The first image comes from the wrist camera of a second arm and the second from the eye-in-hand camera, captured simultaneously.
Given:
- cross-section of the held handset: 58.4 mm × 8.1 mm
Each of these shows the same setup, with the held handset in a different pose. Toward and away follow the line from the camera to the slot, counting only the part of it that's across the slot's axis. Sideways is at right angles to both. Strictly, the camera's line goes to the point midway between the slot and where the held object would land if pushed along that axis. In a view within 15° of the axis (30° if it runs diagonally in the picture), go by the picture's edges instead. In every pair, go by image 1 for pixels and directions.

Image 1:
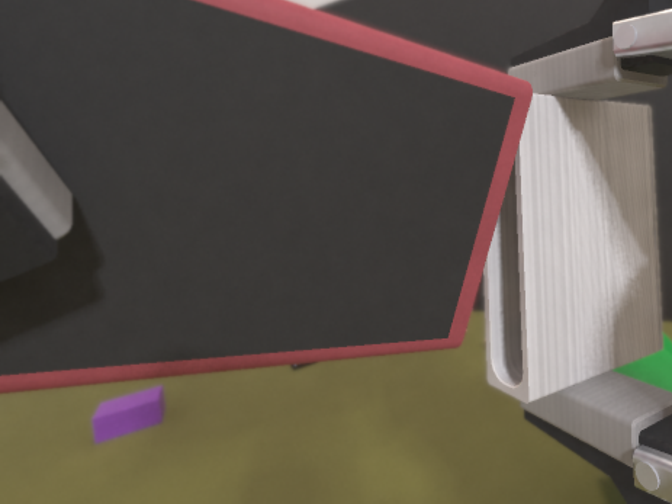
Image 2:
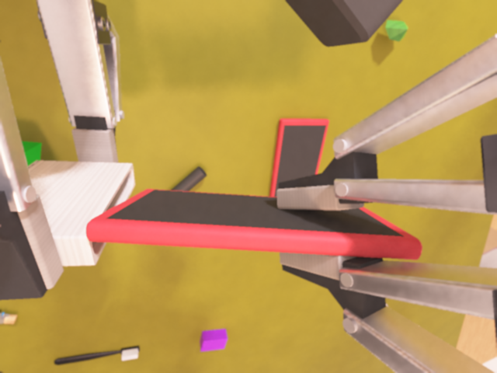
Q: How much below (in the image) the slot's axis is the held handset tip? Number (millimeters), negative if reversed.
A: -5.9

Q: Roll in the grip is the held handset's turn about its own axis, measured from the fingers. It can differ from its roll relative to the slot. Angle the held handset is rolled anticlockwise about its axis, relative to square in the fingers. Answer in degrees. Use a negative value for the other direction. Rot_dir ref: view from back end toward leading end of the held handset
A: 13

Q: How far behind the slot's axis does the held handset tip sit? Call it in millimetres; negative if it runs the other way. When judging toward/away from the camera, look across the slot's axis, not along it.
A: -2.0

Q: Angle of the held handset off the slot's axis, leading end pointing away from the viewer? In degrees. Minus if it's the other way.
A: 3

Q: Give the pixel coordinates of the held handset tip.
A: (488, 216)

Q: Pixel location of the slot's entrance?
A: (501, 242)

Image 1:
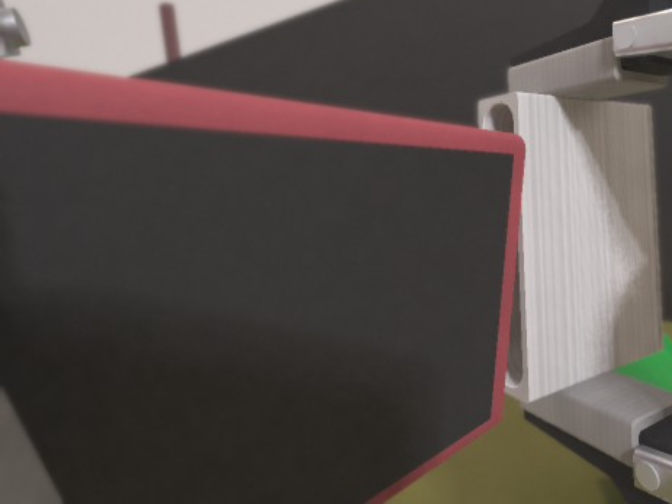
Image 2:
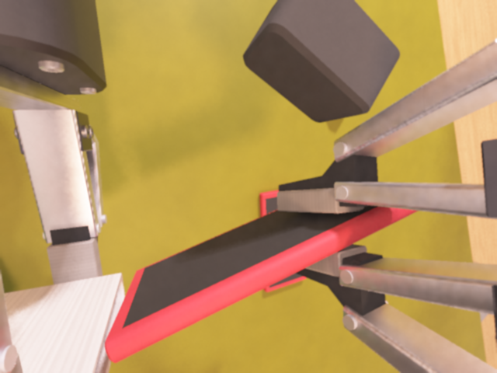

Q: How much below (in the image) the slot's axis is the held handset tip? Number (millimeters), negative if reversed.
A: 7.0

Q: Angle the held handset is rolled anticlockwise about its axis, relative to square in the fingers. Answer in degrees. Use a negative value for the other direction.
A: 7

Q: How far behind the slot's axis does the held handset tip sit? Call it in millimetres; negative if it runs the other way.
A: -3.8

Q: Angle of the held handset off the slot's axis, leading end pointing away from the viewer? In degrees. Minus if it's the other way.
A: 17

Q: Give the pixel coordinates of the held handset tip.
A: (499, 277)

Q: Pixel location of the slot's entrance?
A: (501, 242)

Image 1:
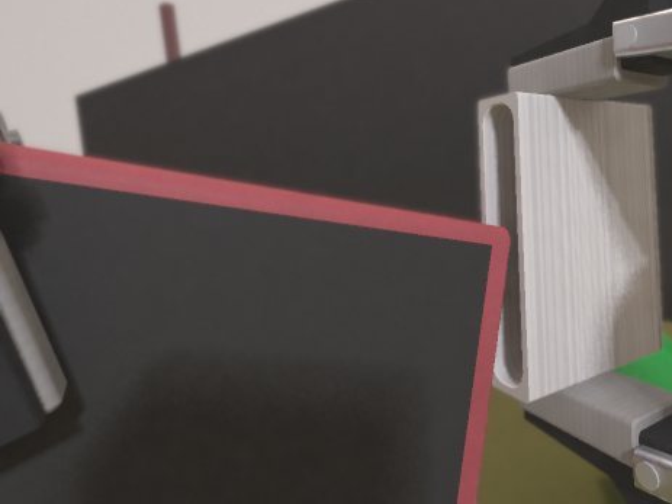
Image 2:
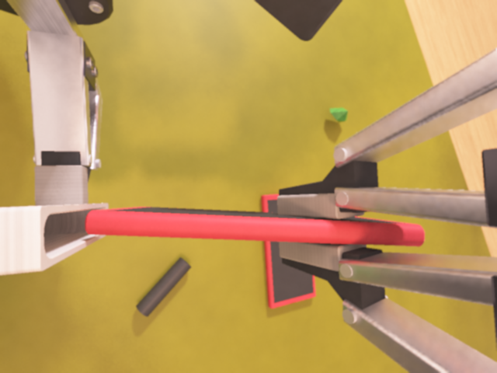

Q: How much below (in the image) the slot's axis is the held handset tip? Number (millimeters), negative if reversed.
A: 24.1

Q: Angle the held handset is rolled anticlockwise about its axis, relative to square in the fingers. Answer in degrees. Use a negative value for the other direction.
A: -1

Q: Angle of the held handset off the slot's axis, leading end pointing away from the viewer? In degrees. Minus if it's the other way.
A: -1

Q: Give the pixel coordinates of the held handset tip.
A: (484, 368)

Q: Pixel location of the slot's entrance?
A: (501, 242)

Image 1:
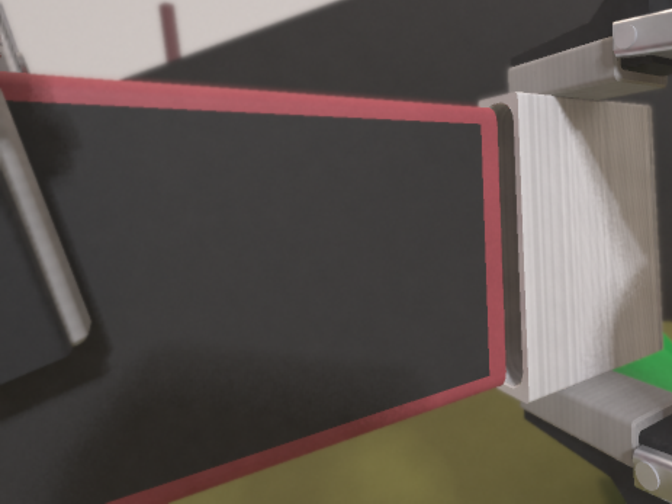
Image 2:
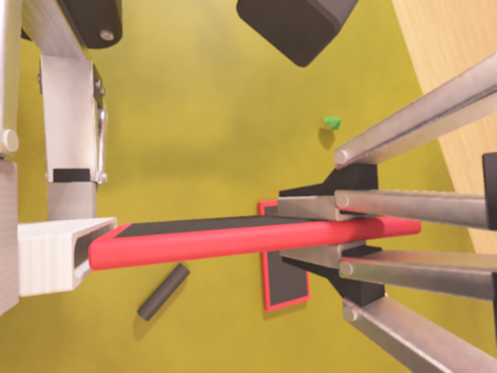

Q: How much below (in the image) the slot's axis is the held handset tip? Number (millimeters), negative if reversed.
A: 0.0

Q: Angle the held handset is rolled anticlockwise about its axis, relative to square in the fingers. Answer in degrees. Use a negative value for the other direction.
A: 0

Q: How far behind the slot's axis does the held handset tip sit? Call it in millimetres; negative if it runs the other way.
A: 0.0

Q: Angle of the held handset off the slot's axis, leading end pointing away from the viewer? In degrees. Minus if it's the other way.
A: 0

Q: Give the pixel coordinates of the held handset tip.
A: (492, 243)

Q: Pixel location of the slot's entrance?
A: (501, 242)
